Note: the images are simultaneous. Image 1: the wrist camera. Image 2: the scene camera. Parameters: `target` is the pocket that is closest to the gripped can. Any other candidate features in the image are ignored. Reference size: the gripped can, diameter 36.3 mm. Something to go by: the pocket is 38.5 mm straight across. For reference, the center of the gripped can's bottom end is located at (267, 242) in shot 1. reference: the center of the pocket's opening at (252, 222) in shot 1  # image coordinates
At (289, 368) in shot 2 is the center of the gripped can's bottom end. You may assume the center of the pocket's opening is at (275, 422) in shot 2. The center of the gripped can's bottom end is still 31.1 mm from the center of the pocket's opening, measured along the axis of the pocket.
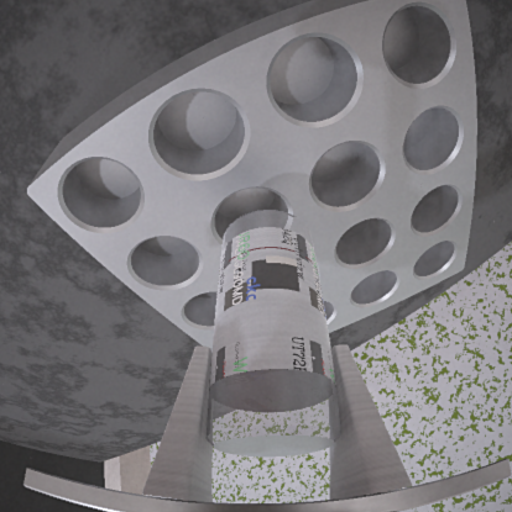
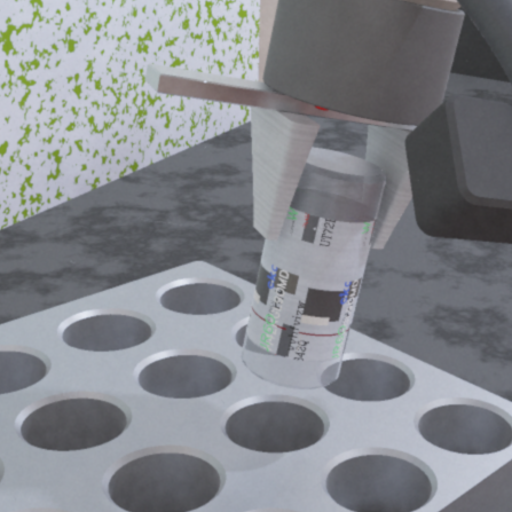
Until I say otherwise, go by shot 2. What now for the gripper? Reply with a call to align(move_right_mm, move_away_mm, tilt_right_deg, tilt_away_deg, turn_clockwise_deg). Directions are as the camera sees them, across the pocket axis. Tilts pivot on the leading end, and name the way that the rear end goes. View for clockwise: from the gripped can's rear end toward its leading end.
align(-4.5, 12.9, -10, -5, 0)
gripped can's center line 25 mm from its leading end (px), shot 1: (269, 290)
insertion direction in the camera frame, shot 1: [-0.19, -0.71, 0.67]
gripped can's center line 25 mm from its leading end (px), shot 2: (303, 306)
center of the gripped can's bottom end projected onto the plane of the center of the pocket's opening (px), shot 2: (286, 440)
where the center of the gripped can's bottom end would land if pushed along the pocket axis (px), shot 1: (253, 199)
